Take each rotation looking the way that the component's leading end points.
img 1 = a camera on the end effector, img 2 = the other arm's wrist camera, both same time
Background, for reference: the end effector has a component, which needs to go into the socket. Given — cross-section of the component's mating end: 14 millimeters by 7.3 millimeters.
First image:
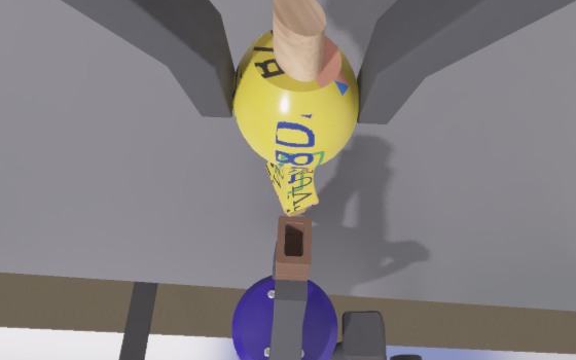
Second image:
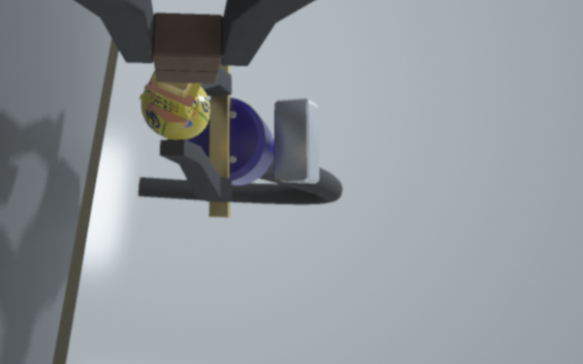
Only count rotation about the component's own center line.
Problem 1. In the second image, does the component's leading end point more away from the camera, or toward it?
toward
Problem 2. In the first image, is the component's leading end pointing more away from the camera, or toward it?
away
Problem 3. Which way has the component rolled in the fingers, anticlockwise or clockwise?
anticlockwise
